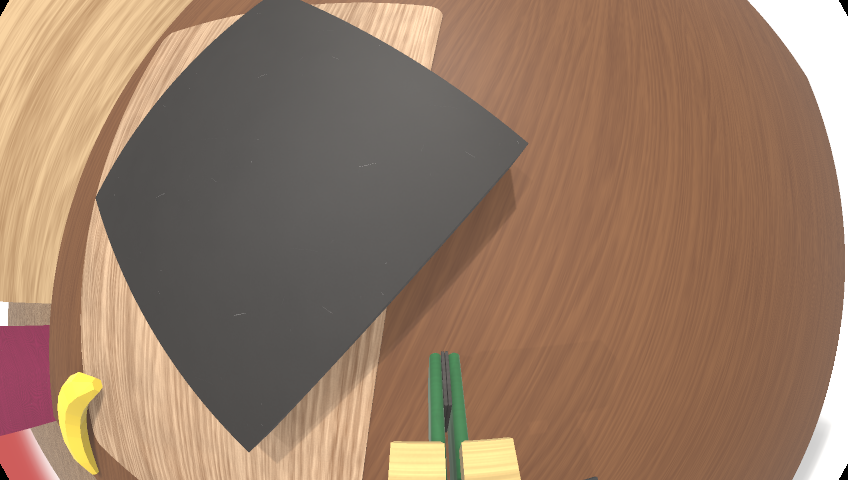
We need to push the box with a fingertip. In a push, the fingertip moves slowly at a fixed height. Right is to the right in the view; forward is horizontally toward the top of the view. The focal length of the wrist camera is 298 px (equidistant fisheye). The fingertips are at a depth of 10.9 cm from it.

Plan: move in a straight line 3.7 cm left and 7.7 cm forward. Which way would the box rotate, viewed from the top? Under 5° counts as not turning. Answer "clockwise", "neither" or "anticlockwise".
anticlockwise
